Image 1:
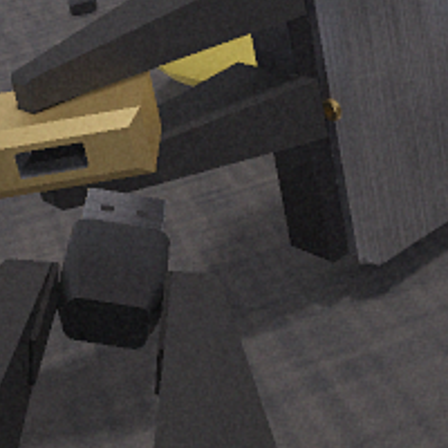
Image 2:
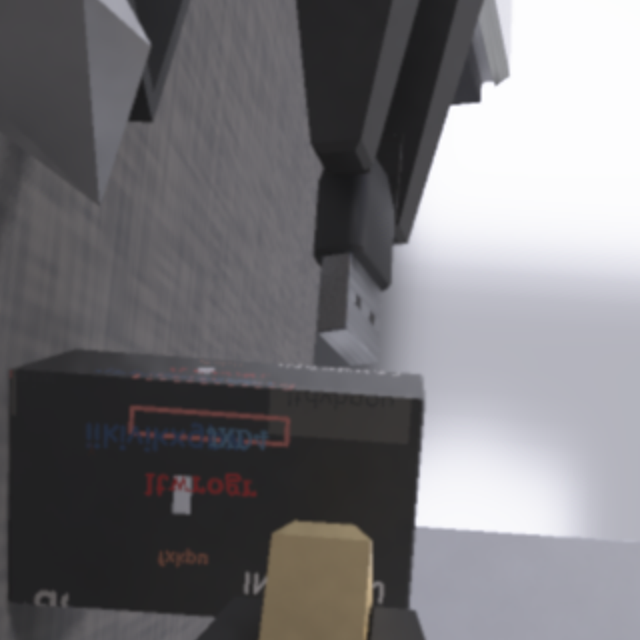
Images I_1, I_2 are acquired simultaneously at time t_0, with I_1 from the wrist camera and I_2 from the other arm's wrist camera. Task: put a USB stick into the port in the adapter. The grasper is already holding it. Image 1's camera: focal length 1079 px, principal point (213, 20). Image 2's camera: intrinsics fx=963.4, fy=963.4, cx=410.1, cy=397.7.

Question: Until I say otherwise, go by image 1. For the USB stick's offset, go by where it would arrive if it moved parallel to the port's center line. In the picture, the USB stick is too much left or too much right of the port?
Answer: Too much right

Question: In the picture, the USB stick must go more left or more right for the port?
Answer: More left

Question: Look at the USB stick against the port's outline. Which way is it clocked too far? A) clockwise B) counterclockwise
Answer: A

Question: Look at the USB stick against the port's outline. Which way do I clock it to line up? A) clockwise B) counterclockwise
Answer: B

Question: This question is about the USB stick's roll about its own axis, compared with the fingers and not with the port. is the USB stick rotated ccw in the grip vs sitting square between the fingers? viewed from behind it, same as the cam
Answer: no

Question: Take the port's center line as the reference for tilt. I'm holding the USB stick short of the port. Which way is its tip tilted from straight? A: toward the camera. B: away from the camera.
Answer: A

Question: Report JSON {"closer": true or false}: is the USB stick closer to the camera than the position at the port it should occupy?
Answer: {"closer": true}

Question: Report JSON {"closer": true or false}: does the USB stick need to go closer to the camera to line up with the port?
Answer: {"closer": false}
